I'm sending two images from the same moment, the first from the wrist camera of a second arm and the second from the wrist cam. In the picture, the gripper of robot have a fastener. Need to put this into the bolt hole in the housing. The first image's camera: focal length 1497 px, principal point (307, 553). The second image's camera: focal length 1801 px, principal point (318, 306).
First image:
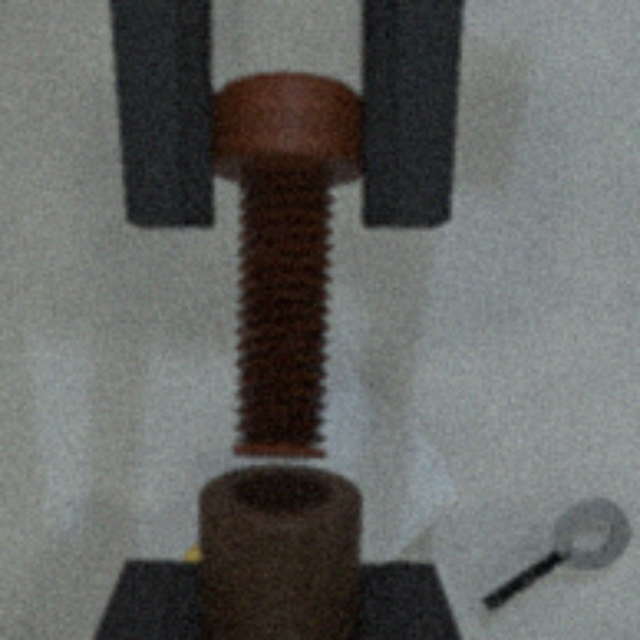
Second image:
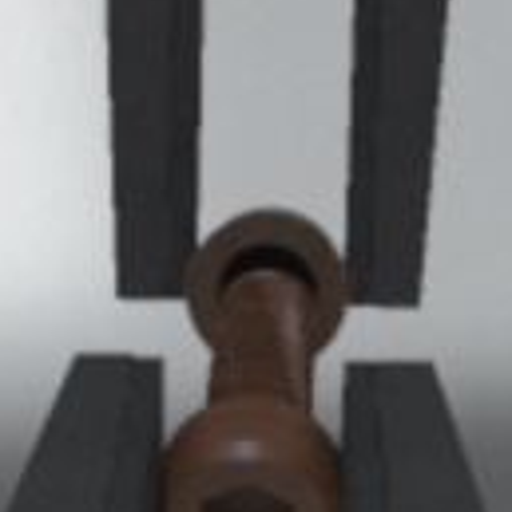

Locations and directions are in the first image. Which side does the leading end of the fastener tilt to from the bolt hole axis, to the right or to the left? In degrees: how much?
Left, 1°
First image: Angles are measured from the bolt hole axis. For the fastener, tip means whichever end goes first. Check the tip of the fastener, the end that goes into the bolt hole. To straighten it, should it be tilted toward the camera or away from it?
Away from it
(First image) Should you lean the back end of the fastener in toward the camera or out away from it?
toward
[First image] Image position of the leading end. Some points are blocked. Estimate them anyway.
(279, 456)
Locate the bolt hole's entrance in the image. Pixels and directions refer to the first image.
(280, 492)
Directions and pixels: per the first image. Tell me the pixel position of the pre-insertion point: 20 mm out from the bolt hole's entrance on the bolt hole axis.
(282, 298)
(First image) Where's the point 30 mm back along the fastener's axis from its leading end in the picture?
(287, 159)
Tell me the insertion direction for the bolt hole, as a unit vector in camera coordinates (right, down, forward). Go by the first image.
[-0.01, 0.91, 0.42]
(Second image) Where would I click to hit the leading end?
(267, 312)
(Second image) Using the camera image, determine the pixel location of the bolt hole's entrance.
(267, 292)
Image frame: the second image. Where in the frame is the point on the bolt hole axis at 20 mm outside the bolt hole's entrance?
(263, 307)
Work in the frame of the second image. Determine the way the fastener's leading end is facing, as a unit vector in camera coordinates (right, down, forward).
[0.02, -0.48, 0.88]
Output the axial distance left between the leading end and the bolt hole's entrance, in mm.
3.2 mm
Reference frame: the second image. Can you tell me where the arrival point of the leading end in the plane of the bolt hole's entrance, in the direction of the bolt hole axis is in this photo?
(268, 309)
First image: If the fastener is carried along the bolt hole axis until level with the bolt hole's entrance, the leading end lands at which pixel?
(279, 486)
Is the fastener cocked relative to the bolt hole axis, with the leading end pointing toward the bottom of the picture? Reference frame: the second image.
No
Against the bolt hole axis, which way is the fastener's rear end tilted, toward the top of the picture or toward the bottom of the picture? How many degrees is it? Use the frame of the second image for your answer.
Down, 24°
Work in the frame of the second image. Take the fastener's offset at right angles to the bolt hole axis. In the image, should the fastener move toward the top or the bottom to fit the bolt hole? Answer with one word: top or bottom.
top
